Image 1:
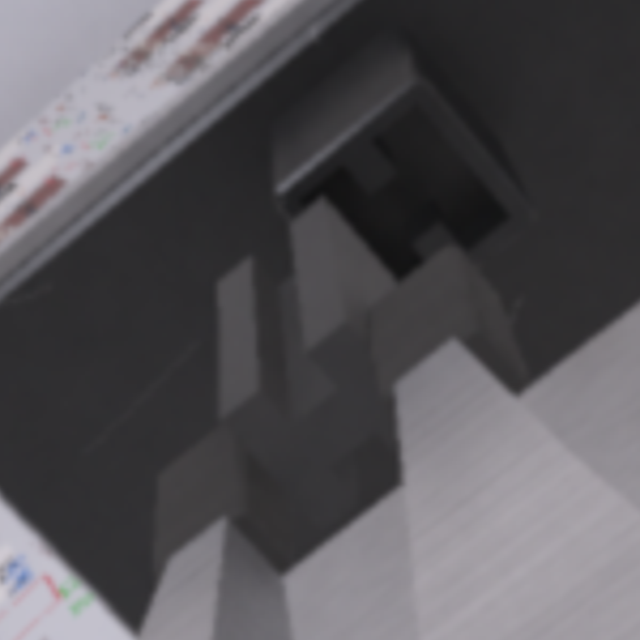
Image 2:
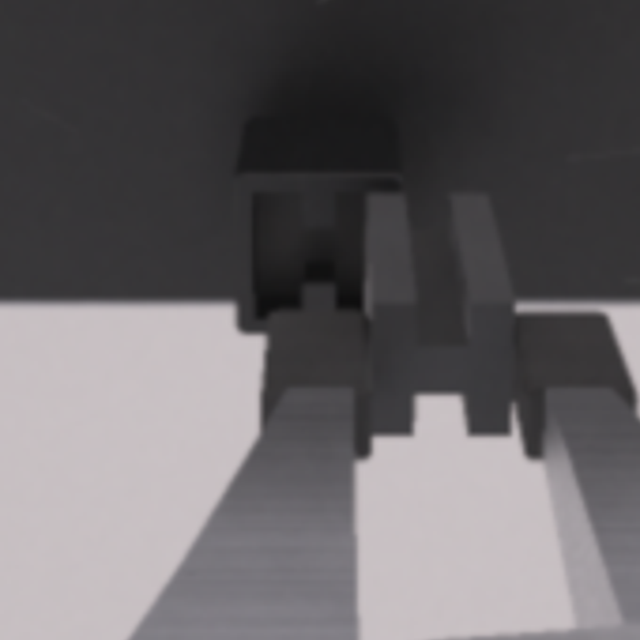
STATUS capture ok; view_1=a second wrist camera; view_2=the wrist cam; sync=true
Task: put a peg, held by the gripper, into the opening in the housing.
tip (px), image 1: [314, 289]
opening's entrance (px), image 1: [404, 208]
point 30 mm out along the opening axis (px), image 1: [432, 304]
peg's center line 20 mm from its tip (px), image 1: [323, 356]
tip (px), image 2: [426, 251]
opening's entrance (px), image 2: [319, 256]
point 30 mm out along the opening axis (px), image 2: [316, 347]
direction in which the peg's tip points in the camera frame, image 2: [0.00, -0.36, 0.93]
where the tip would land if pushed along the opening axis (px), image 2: [426, 251]
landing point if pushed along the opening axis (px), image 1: [313, 289]
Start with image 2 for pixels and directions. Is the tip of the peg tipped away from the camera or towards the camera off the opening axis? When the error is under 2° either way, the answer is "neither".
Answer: neither
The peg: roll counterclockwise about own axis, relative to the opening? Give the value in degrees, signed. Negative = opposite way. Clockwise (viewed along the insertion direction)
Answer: 0
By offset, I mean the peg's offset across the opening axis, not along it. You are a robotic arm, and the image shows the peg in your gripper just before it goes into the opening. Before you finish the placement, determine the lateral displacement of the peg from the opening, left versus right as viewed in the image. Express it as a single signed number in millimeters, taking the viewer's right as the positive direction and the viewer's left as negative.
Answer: +12.2 mm
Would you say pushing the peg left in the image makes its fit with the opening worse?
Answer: No
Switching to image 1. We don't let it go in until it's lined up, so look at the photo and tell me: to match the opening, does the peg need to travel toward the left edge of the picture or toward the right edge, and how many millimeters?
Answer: Toward the right edge, 10.5 mm
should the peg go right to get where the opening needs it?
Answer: yes
